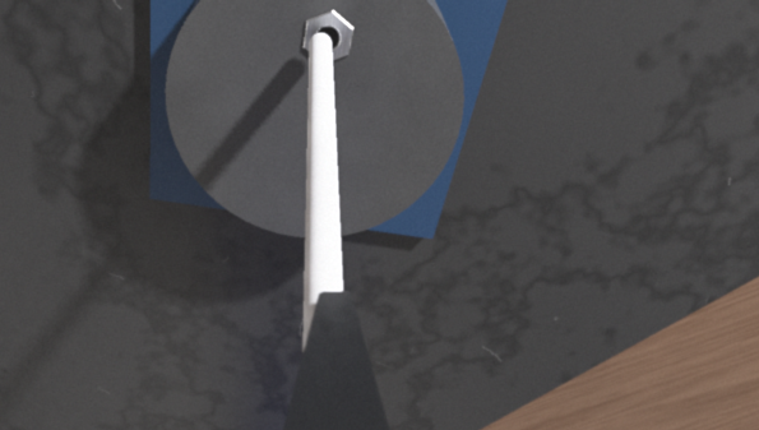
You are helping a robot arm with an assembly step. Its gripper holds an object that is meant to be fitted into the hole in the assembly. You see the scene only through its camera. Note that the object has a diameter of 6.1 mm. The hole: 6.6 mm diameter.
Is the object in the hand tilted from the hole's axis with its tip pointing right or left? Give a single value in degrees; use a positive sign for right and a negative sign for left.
-1

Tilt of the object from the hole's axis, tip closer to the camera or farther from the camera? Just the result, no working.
closer

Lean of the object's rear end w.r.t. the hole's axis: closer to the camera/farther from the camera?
farther
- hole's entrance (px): (328, 38)
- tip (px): (320, 44)
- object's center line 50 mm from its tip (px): (321, 129)
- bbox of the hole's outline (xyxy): [316, 26, 339, 50]
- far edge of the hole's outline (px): (327, 50)
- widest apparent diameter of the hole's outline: 24 px
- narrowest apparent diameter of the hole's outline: 24 px
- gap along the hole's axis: 4.2 mm
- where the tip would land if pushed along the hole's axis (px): (320, 39)
